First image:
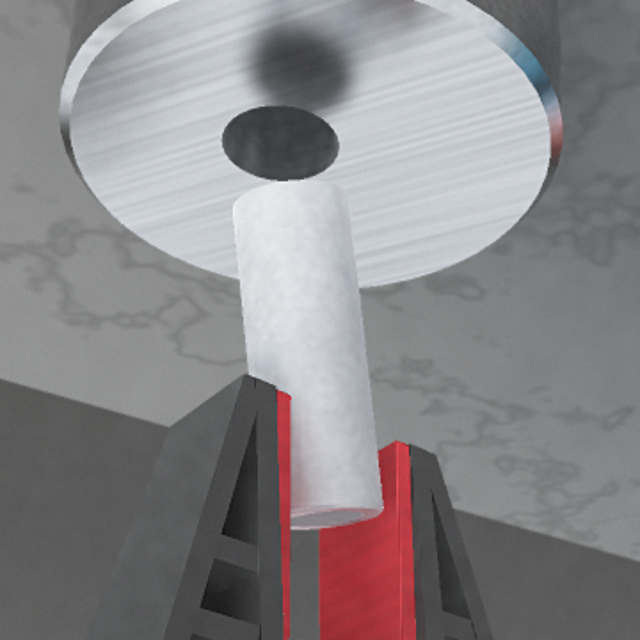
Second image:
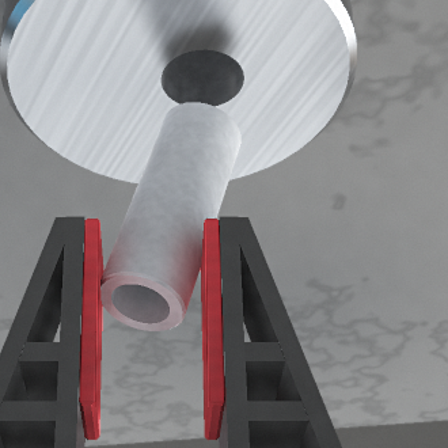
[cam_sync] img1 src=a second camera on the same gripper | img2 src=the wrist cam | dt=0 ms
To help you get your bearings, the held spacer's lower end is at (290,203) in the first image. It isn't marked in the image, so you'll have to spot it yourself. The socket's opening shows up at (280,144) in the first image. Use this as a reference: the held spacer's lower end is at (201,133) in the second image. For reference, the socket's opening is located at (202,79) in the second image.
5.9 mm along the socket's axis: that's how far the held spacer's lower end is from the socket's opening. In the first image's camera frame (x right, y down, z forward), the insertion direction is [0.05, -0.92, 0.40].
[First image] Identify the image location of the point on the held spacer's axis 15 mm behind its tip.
(312,410)
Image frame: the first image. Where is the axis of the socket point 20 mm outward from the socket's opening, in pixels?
(263,386)
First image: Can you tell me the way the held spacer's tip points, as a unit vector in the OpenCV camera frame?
[-0.10, -0.98, 0.16]
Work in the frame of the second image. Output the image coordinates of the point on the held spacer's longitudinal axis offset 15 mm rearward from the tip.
(162,242)
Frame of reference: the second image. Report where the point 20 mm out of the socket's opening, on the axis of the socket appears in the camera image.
(207,239)
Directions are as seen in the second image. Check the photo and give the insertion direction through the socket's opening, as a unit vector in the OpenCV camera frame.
[0.00, -0.85, 0.53]
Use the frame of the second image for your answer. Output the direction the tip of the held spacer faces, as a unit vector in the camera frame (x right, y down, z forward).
[0.27, -0.76, 0.59]
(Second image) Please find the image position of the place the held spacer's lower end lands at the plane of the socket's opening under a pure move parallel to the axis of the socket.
(200,90)
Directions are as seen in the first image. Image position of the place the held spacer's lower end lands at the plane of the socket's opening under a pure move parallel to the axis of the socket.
(295,136)
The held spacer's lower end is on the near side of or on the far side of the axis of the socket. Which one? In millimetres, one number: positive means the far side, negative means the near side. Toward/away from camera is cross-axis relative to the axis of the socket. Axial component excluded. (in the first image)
-1.1
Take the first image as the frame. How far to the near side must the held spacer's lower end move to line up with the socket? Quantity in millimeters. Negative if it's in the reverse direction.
-1.1
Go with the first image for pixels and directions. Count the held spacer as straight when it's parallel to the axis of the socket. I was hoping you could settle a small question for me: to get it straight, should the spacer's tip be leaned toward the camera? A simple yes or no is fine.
No
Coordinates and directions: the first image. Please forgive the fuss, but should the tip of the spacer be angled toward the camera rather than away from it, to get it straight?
No
